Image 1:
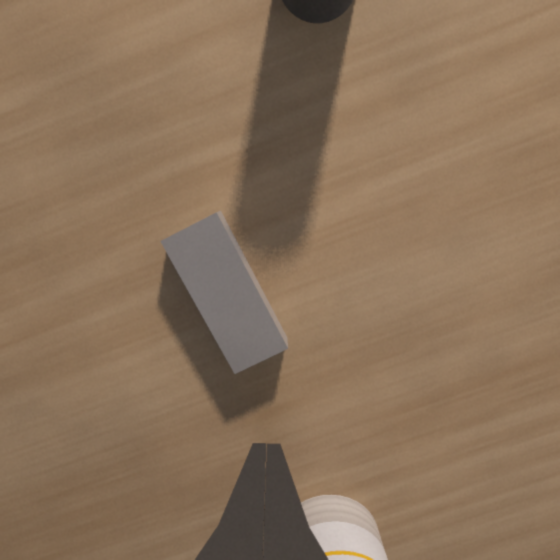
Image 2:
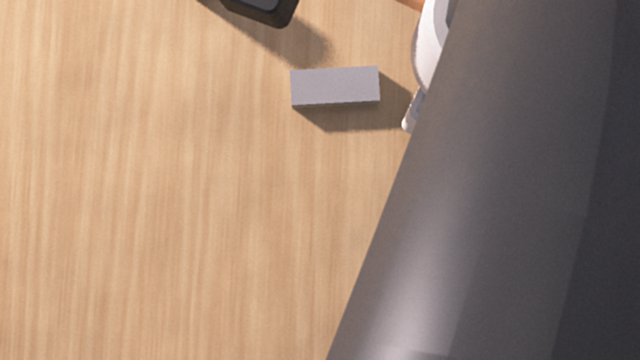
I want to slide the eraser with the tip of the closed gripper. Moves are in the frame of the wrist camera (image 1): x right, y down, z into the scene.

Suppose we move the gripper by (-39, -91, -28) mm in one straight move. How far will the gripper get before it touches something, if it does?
About 33 mm
